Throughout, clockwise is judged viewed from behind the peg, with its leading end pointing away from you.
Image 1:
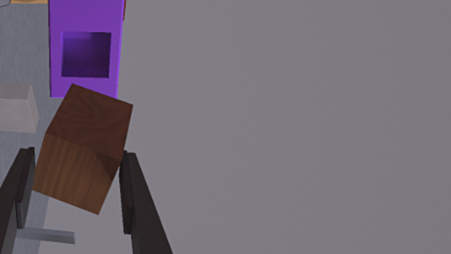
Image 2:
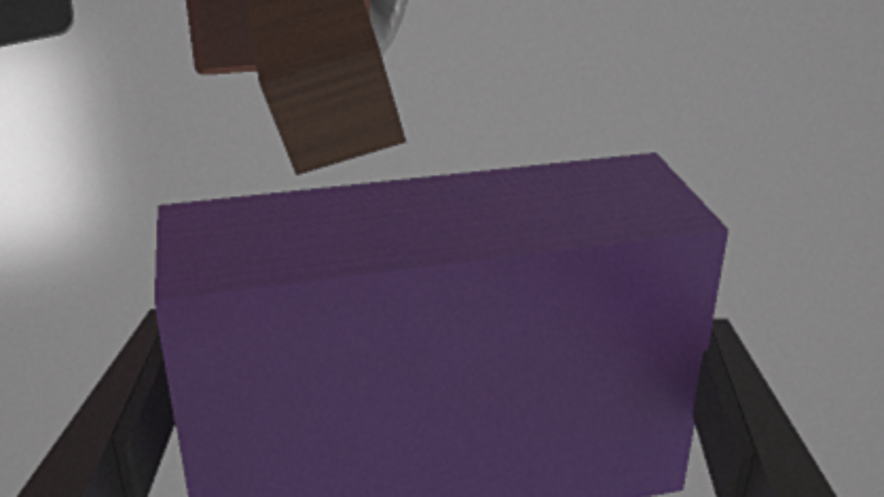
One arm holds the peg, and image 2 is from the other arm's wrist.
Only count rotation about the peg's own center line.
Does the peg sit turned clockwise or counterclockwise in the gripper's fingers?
clockwise
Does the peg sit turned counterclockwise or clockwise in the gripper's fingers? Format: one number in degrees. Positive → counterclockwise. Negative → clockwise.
-14
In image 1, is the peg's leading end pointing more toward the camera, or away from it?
away
